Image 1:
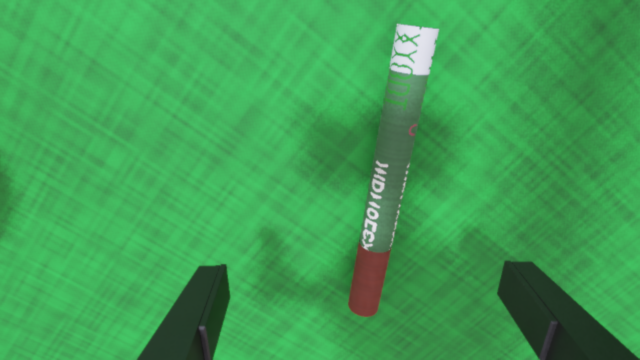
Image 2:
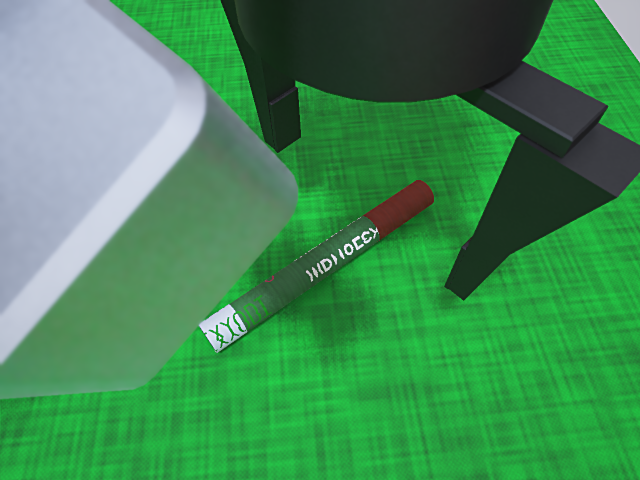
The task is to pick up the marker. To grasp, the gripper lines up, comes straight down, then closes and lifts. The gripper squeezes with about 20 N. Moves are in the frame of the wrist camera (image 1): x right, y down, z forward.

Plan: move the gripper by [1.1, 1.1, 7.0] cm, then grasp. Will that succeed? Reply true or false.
true

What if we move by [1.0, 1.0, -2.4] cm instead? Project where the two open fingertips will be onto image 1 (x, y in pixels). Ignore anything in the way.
[243, 338] and [574, 333]

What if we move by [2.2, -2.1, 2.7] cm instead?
[298, 212] and [522, 209]

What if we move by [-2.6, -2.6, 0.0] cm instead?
[151, 201] and [423, 199]

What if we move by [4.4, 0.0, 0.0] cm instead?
[358, 280] and [627, 276]
